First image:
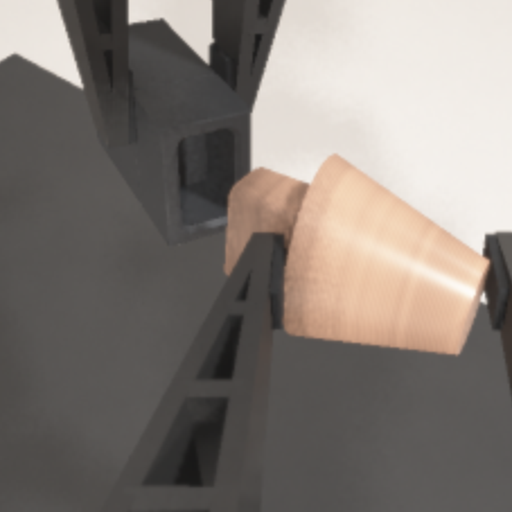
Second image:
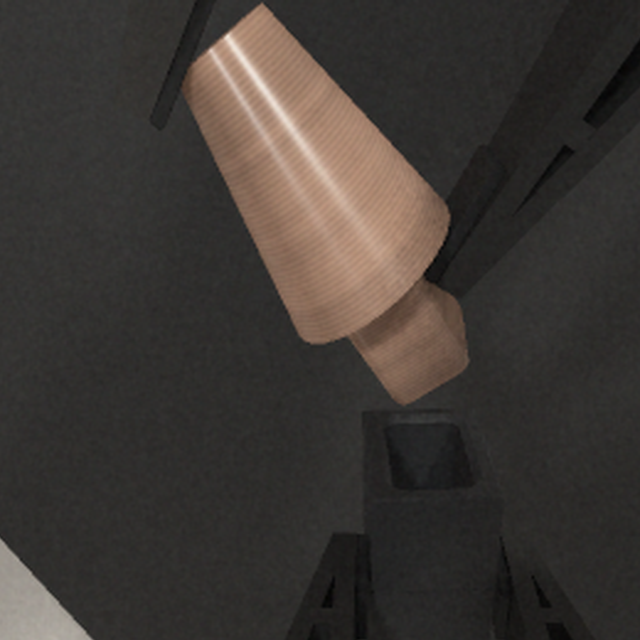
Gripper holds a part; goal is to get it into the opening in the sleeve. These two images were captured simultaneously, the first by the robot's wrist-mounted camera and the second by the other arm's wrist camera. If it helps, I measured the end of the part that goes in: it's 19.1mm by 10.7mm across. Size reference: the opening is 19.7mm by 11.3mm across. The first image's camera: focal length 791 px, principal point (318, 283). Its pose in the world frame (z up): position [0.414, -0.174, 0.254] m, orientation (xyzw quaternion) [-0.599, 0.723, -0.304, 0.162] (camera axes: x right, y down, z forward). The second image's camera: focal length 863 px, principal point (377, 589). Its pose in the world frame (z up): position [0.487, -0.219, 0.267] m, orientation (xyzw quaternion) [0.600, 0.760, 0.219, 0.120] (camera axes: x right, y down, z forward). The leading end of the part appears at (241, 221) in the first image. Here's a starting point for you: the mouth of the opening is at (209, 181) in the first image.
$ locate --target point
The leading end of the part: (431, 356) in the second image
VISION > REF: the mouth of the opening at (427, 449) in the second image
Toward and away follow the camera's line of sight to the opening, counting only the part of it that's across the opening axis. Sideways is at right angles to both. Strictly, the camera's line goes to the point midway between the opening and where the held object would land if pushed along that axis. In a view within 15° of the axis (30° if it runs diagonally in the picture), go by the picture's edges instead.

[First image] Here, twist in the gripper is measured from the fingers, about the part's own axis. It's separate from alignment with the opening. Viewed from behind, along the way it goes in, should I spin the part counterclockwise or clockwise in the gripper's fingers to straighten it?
counterclockwise

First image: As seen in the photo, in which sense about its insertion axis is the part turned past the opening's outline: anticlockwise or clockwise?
clockwise

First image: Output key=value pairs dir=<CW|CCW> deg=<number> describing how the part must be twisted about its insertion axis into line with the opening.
dir=CCW deg=5

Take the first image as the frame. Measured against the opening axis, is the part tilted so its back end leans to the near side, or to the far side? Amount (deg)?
Far side, 20°

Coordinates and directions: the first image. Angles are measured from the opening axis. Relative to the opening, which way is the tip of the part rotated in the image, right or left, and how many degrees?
Left, 28 degrees

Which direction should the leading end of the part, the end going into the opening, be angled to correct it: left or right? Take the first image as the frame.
right
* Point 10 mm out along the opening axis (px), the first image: (232, 210)
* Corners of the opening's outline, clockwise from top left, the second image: (383, 418), (457, 416), (477, 484), (393, 487)
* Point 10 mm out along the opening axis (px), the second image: (430, 384)
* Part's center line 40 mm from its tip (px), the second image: (237, 67)
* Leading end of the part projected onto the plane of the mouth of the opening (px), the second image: (428, 449)
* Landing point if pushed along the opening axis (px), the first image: (209, 181)
